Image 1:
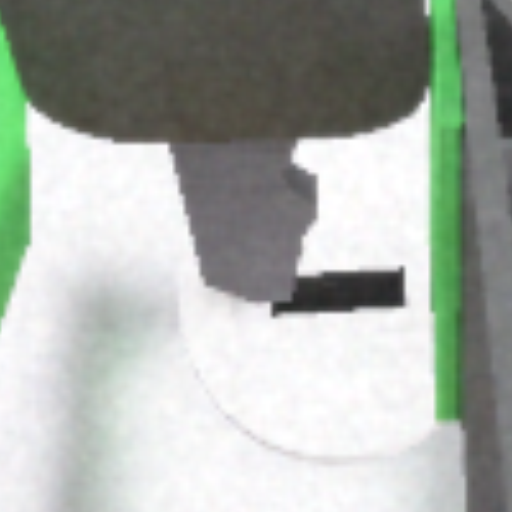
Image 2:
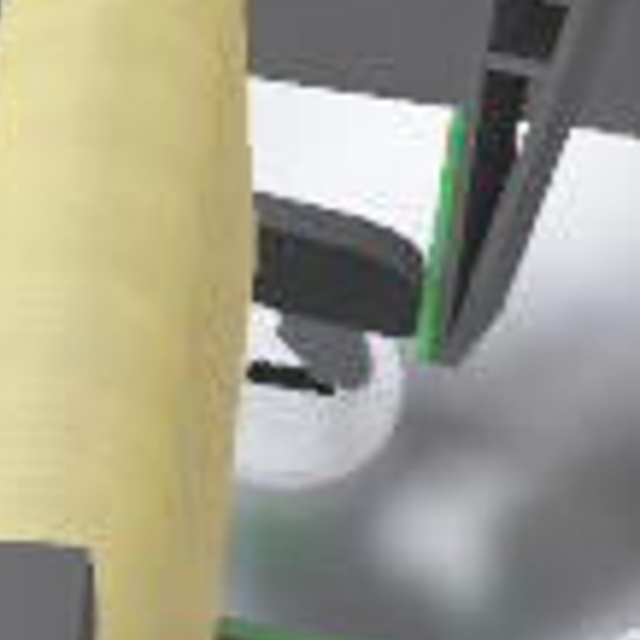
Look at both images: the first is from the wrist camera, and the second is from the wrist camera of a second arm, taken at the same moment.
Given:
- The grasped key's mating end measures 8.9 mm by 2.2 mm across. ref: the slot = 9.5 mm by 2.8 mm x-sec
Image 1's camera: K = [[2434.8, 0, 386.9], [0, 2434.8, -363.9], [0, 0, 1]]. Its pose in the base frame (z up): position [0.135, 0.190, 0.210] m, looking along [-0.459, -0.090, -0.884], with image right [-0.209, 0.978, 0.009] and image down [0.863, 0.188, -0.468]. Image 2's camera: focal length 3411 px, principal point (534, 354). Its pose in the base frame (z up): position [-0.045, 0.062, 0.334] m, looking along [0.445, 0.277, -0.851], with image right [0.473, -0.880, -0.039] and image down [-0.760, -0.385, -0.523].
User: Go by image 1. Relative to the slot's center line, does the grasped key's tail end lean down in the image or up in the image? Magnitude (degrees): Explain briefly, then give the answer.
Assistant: Leading end at (272, 288)
30 mm back along its center line: (226, 62)
If it were straight, that would be at (255, 169)
The difference has a component of 111.1 px up in the image
At about 16.45 px/mm, that's 111.1 / 16.45 = 6.8 mm
Its tail end leans asin(6.8 / 30) = 13° that way, so its leading end points down in the image
=> up, 13°

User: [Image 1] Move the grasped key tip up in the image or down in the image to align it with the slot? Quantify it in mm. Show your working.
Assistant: Leading end at (272, 288), slot at (337, 291)
Gap along the axis ≈ 2.0 mm
Pushed straight in, it lands at (273, 294)
Its miss has a component of 3.0 px down in the image
Scale that way ≈ 14.39 px/mm
Offset = 3.0 / 14.39 = 0.2 mm
=> up, 0.2 mm

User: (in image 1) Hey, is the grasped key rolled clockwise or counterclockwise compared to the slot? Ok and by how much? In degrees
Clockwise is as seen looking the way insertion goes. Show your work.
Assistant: Across its leading end, its midline runs from (253, 288) to (291, 288)
Matched to the slot, that would run from (253, 290) to (291, 286)
So it's rolled about 4° clockwise
=> clockwise, 4°
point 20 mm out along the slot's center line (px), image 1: (334, 218)
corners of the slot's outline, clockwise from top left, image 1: (269, 276), (403, 267), (406, 307), (270, 316)
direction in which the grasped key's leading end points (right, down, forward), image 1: [0.06, 0.65, 0.75]
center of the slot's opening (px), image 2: (291, 378)
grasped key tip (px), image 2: (332, 376)
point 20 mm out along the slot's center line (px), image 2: (271, 272)
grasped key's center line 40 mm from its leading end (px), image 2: (290, 242)
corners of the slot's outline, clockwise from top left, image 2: (250, 358), (340, 374), (333, 397), (243, 381)
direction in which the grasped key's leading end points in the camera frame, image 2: [0.04, 0.31, 0.95]
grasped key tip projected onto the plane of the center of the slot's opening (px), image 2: (334, 385)

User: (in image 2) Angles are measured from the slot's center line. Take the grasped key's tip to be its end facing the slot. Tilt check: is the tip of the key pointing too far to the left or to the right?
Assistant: right

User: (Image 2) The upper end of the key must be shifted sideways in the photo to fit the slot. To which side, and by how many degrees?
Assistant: Right, 3°

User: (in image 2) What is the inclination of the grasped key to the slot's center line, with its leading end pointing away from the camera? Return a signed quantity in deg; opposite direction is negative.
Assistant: 13
